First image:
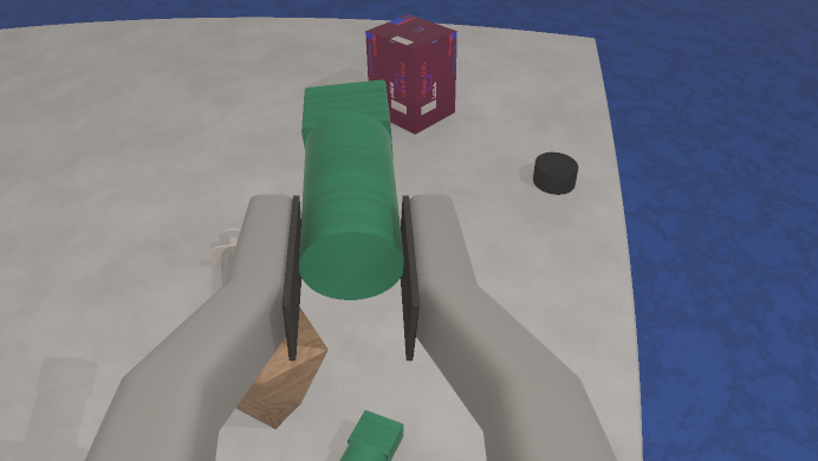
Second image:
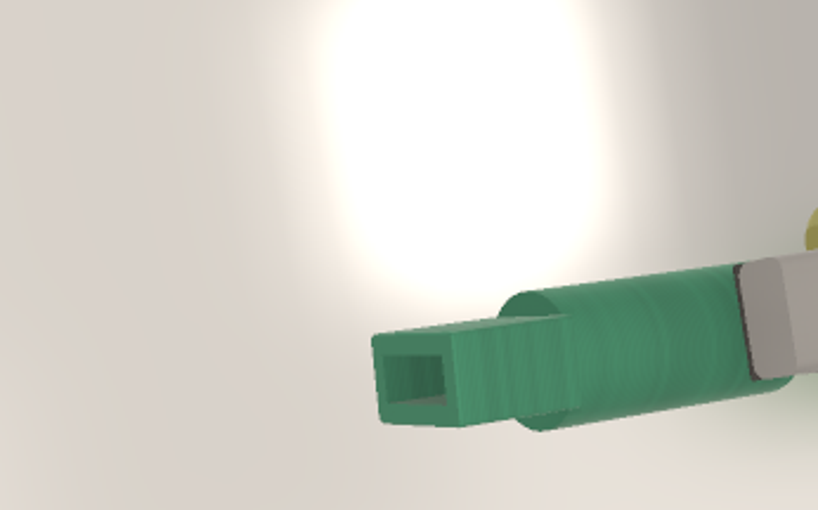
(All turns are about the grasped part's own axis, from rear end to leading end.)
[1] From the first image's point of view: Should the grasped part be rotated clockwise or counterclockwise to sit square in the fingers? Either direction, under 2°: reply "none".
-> clockwise
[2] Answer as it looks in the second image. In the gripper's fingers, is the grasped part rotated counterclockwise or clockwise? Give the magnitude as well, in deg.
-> clockwise, 6°
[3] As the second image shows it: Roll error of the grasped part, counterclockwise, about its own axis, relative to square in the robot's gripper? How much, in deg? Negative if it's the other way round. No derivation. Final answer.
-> -6
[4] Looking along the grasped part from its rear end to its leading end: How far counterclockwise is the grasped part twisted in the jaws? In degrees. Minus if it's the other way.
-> 6
